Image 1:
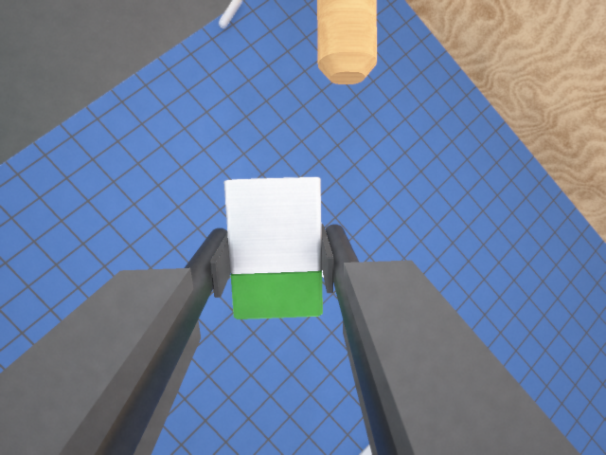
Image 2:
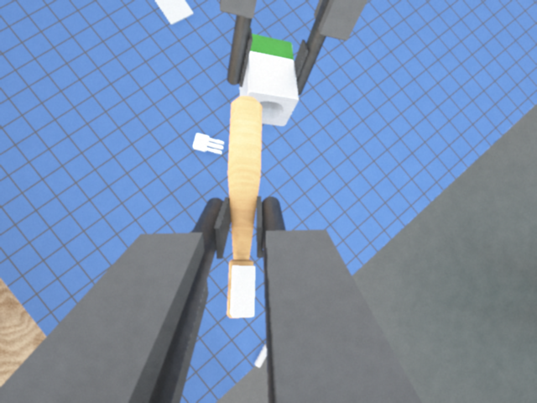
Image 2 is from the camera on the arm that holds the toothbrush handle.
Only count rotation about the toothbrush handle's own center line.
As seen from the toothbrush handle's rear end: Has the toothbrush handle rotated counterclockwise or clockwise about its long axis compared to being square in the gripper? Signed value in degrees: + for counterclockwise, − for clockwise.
-13.4
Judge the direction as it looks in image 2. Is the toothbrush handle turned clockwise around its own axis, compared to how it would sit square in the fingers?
yes
